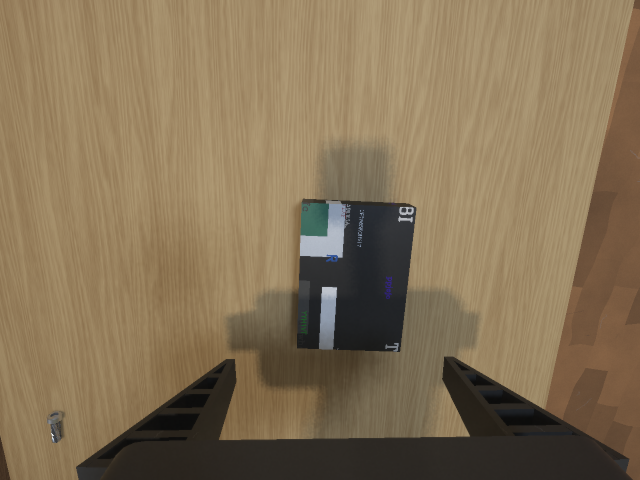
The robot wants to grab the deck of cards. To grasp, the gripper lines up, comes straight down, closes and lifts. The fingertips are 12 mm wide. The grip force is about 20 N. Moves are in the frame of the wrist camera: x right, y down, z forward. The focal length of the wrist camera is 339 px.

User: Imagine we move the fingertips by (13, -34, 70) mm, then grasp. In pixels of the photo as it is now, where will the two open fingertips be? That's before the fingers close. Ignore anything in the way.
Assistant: (281, 278) and (424, 277)

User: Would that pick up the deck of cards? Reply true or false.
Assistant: true

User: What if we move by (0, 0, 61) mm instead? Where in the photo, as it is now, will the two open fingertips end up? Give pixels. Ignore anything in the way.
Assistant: (259, 333) and (408, 331)

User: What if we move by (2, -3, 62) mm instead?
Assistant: (263, 328) and (411, 327)
